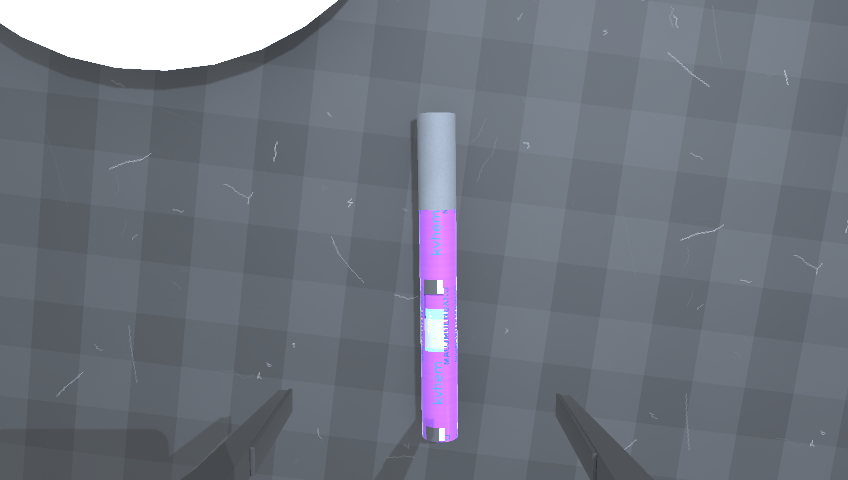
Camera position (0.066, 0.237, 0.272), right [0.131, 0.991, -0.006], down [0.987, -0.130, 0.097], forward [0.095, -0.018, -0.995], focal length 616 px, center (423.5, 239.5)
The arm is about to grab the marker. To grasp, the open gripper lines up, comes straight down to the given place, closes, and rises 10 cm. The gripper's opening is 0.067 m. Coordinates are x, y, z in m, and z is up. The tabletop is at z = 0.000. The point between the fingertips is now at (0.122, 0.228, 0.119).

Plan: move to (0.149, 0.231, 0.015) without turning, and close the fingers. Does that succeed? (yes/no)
no

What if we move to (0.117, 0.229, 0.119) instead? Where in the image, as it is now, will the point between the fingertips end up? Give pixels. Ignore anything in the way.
(425, 384)

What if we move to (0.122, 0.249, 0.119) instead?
(504, 392)
